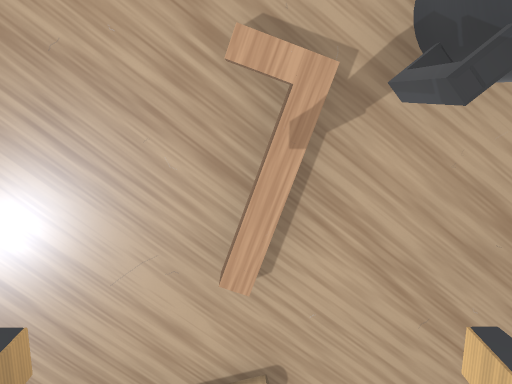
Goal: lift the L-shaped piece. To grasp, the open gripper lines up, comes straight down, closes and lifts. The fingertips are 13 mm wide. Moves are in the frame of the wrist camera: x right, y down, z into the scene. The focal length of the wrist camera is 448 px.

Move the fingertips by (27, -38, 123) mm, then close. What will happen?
It's held firmly, and lifts cleanly.

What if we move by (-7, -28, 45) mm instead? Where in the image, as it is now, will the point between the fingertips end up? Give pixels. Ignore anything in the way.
(230, 222)
